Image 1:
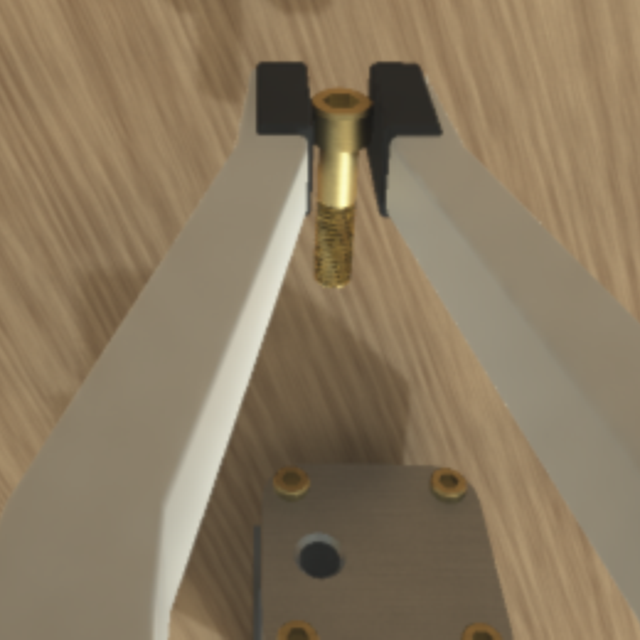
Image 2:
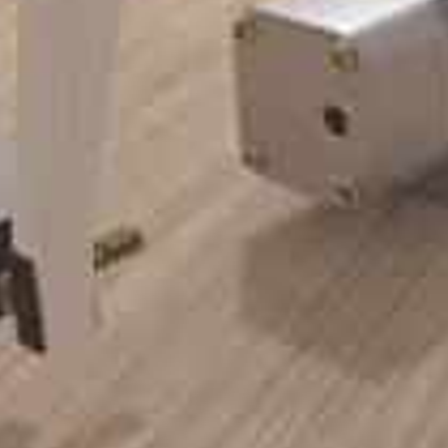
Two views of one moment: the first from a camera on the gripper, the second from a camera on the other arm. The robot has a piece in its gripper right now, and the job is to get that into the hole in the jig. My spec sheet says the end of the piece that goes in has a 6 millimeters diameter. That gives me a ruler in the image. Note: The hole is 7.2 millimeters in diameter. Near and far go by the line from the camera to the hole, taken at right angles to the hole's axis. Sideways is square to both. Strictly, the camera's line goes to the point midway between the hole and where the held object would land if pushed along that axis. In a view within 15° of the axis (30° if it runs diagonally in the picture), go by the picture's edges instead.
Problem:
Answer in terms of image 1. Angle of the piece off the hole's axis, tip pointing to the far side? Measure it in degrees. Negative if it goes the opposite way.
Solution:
0
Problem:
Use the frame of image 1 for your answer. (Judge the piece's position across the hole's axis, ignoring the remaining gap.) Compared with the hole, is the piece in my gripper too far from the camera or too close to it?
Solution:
It's too far from the camera.
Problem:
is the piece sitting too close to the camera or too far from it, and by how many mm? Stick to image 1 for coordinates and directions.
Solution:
too far from the camera, 5.0 mm
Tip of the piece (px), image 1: [332, 277]
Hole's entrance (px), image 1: [319, 555]
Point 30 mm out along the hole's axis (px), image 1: [326, 427]
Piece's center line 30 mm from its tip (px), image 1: [341, 106]
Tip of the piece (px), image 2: [136, 238]
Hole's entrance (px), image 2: [333, 123]
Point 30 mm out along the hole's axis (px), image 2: [232, 170]
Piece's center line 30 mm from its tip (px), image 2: [12, 294]
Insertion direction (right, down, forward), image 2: [0.74, -0.21, 0.64]
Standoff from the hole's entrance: 56.0 mm
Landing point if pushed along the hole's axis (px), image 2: [333, 144]
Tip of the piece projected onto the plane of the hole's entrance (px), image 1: [318, 530]
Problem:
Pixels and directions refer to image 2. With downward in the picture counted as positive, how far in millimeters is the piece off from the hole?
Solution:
+4.2 mm
